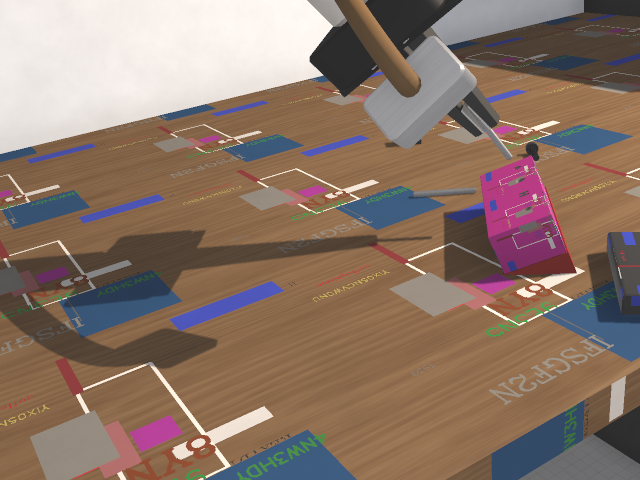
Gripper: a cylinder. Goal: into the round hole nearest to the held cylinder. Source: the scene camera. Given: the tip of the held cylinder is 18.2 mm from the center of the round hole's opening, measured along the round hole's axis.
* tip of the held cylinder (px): (510, 158)
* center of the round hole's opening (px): (520, 180)
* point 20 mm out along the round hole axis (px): (510, 156)
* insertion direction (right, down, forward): [0.44, 0.83, 0.33]
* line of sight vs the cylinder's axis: 79°
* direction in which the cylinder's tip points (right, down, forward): [0.63, 0.77, 0.13]
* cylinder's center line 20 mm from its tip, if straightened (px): (500, 134)
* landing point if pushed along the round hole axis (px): (519, 180)
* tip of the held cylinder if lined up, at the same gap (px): (511, 158)
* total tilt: 16°
